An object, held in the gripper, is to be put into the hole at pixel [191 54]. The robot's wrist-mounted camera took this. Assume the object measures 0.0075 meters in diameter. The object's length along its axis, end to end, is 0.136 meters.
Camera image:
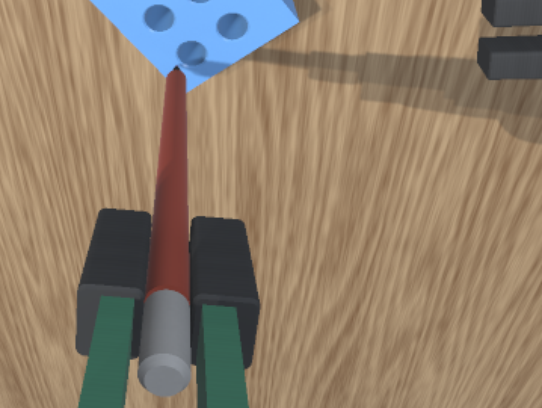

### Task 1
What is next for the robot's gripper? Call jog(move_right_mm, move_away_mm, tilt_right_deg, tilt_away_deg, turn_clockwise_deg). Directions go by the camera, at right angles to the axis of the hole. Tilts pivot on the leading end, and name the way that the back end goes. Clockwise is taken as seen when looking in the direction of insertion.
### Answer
jog(5.6, -5.2, -2, 15, 0)
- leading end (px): (176, 65)
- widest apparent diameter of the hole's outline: 29 px
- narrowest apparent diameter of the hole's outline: 24 px
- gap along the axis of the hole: 0.001 m
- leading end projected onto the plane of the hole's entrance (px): (177, 63)
